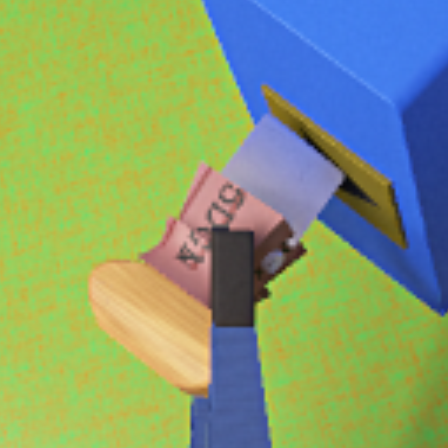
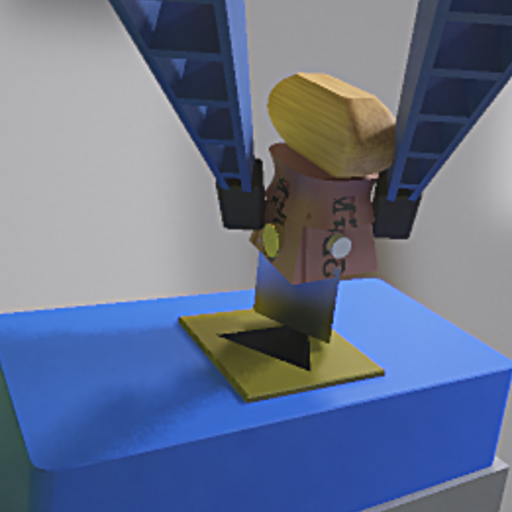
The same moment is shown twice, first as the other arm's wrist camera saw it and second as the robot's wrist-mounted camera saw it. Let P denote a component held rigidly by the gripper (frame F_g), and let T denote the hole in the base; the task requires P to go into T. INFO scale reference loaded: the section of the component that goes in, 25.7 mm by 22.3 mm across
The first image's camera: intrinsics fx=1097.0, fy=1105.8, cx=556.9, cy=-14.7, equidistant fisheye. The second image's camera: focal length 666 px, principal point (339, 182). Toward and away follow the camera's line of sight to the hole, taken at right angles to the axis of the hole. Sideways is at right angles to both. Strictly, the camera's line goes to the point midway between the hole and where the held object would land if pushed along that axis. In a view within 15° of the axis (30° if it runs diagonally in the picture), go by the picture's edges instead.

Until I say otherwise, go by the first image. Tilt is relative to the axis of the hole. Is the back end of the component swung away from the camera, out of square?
Yes
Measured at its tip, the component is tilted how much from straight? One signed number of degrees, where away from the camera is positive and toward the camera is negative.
-2°
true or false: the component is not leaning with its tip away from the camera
true
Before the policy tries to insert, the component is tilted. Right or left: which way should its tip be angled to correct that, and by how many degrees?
Right, 7 degrees
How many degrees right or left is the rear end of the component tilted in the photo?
7° right.
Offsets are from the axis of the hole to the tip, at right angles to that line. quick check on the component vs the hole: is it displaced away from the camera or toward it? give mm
toward the camera, 7.5 mm
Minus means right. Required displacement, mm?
-10.8 mm
